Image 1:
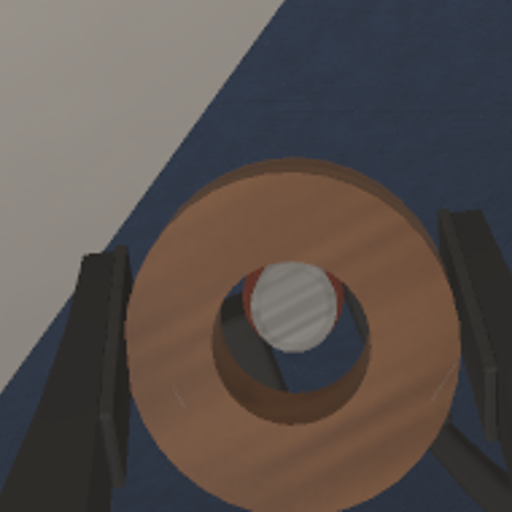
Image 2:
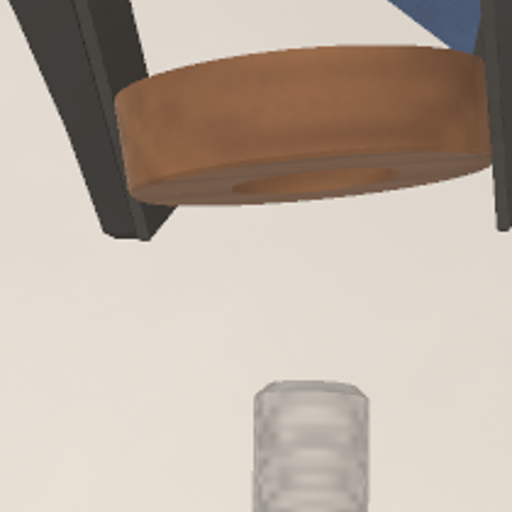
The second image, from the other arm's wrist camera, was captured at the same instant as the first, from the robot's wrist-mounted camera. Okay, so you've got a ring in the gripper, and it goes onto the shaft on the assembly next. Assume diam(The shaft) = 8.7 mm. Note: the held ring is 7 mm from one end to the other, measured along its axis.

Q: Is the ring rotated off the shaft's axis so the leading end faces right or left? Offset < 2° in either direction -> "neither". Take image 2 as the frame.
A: right
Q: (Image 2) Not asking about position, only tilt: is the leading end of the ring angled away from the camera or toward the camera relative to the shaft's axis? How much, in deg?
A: 11.1° away
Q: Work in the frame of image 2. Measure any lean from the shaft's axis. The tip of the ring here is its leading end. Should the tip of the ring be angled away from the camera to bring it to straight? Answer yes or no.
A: no
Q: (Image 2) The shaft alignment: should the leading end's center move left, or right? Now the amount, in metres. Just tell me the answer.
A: 0.0002 m left
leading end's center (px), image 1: [295, 316]
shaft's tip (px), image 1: [294, 306]
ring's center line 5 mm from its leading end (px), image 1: [292, 336]
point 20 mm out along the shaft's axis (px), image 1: [295, 326]
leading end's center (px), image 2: [316, 181]
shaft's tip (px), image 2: [312, 387]
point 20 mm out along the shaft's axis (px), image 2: [315, 120]
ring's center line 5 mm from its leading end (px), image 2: [307, 111]
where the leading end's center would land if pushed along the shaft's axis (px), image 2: [314, 387]
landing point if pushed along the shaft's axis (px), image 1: [294, 302]
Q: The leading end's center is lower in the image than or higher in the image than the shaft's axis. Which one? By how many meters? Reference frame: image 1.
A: 0.0004 m higher
